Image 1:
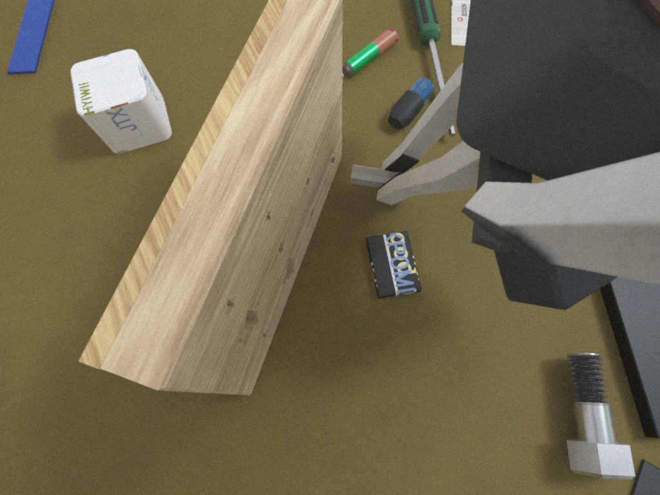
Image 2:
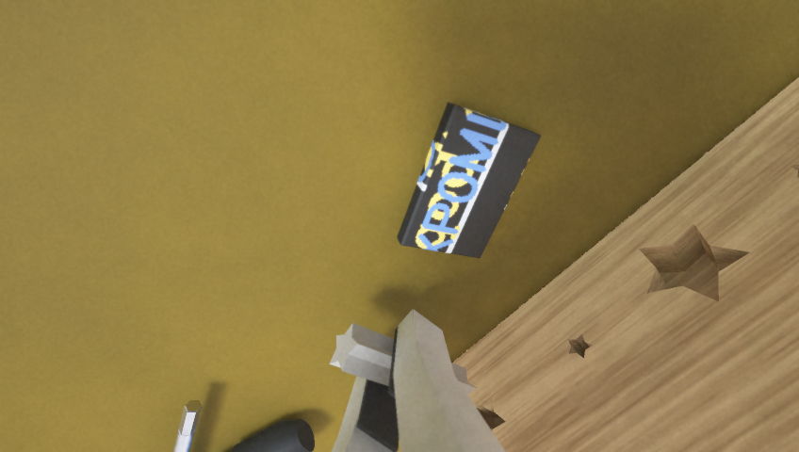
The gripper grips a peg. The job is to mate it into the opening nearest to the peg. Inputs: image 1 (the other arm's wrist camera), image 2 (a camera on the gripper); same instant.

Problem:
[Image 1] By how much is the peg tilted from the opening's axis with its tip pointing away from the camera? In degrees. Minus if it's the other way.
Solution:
-3
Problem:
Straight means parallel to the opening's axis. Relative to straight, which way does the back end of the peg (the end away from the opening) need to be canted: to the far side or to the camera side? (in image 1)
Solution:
Camera side
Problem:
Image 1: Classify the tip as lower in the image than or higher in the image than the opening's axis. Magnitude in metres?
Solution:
lower, 0.0043 m
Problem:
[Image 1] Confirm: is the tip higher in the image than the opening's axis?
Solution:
no
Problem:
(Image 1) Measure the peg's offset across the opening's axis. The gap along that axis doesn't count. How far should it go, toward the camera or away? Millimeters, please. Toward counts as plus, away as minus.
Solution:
+2.3 mm
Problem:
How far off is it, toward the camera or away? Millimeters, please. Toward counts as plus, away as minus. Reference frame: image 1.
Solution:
-2.3 mm
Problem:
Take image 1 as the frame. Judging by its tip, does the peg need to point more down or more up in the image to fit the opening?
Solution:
up
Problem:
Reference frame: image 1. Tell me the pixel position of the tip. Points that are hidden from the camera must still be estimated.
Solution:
[351, 173]
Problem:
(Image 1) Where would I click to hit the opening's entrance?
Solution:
[332, 160]
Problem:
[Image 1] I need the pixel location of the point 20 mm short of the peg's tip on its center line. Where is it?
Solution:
[385, 178]
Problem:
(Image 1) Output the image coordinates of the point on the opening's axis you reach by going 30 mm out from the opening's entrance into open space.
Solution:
[382, 174]
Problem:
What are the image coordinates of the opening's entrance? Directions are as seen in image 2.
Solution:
[483, 419]
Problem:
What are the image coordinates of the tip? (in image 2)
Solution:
[460, 388]
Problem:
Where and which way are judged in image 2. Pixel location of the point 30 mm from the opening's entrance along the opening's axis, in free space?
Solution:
[420, 386]
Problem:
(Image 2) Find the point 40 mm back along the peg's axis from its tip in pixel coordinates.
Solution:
[348, 348]
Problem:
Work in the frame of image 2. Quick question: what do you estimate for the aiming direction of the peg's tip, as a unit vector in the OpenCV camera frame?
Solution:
[0.74, 0.46, 0.49]
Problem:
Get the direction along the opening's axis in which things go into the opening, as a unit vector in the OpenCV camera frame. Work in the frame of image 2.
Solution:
[0.66, 0.56, 0.51]
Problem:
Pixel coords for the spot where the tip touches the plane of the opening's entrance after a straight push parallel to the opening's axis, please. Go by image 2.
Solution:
[483, 402]
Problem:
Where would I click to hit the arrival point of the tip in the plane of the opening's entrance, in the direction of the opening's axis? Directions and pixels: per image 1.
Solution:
[331, 167]
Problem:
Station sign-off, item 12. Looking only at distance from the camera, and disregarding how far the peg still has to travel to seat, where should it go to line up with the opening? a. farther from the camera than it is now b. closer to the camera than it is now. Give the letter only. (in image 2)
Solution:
b
